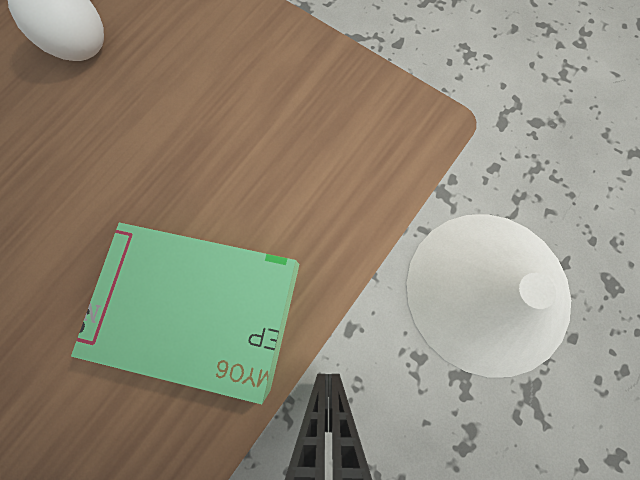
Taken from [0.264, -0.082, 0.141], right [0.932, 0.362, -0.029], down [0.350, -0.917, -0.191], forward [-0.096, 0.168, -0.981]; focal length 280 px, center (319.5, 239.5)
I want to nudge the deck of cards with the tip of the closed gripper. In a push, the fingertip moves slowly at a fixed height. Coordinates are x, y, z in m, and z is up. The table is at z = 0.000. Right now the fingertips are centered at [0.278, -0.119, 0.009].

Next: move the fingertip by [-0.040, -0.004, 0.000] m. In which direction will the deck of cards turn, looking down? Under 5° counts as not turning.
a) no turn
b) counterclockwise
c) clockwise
c
